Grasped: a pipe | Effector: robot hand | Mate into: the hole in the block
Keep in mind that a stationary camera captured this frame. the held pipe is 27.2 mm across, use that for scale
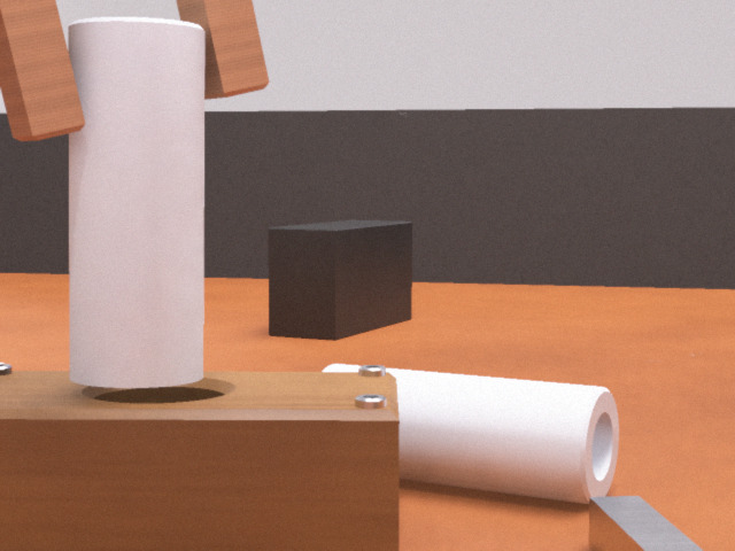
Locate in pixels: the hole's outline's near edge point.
(160, 401)
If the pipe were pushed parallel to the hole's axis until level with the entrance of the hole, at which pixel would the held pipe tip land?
(137, 391)
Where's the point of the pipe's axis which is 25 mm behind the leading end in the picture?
(137, 256)
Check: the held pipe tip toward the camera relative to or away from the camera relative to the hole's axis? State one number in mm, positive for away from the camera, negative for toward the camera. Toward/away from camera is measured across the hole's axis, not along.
-2
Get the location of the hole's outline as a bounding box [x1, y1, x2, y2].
[91, 377, 226, 401]
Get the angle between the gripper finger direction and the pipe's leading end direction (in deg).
14°
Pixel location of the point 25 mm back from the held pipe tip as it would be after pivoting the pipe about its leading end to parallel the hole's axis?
(135, 256)
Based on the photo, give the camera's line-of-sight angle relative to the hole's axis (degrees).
80°
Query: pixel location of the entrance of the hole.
(159, 389)
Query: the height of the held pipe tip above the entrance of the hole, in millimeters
3 mm
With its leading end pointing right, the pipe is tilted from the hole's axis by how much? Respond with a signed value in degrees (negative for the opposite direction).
-1
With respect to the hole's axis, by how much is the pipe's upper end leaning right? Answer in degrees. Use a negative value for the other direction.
1
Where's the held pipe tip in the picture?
(136, 377)
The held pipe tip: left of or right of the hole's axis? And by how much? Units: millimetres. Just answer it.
Left, 5 mm
